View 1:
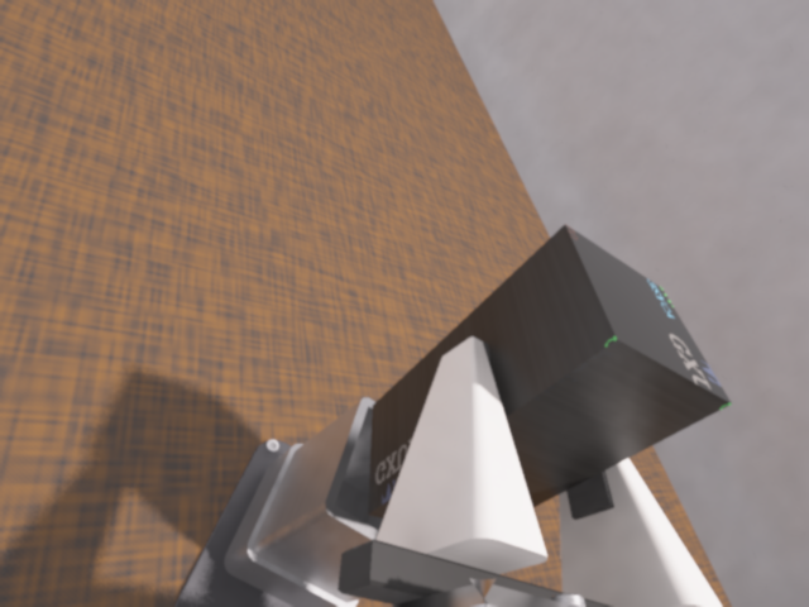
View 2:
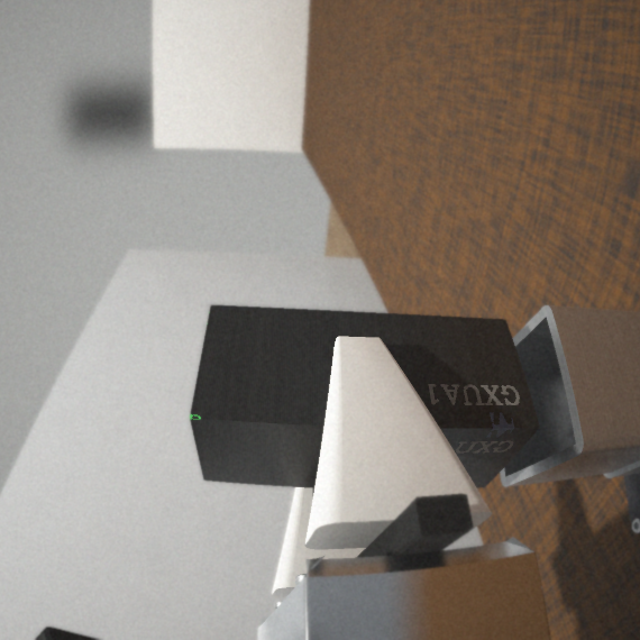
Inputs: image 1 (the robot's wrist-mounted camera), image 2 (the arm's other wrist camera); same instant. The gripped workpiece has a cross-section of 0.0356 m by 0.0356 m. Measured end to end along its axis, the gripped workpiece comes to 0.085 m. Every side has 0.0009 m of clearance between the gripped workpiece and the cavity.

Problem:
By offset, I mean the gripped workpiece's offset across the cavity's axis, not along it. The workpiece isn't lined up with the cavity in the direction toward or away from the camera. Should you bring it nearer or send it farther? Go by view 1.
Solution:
Farther
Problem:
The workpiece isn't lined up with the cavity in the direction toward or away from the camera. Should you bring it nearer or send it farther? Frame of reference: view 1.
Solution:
Farther
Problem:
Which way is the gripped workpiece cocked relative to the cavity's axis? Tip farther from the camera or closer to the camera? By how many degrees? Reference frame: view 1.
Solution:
0.5° farther
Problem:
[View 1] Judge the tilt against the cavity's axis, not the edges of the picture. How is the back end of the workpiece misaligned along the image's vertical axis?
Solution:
Tilted up
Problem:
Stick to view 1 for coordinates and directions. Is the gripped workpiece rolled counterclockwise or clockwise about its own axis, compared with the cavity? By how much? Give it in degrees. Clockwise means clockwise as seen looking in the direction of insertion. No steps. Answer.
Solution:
13.0° counterclockwise
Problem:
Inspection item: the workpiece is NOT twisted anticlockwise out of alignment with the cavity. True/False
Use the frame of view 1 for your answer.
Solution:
False
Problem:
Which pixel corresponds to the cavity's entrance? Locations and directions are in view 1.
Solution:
[398, 479]
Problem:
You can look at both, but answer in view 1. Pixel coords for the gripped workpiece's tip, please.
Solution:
[418, 470]
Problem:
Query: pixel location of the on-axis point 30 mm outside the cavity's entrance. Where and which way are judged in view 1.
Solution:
[459, 446]
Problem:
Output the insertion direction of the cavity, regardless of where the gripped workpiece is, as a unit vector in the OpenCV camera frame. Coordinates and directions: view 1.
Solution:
[-0.60, 0.54, 0.59]
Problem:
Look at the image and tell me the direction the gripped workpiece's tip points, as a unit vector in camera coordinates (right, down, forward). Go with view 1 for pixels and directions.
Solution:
[-0.56, 0.61, 0.56]
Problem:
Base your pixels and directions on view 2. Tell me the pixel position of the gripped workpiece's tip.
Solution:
[498, 406]
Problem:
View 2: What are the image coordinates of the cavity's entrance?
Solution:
[527, 402]
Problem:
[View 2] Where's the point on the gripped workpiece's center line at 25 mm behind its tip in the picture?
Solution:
[419, 405]
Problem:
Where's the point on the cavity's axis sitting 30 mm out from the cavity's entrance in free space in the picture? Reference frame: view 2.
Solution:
[441, 403]
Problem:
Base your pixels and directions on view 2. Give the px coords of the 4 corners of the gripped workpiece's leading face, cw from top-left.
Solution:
[505, 319], [540, 427], [485, 487], [467, 391]
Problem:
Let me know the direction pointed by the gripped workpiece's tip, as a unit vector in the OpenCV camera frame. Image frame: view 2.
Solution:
[0.99, 0.05, -0.11]
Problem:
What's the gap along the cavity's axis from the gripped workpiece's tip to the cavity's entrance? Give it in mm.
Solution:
11.2 mm
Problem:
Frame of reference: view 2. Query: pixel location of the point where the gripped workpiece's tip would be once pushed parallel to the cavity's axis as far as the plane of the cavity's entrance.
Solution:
[528, 405]
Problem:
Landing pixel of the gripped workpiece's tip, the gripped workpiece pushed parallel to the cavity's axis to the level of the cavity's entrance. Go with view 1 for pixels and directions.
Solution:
[397, 482]
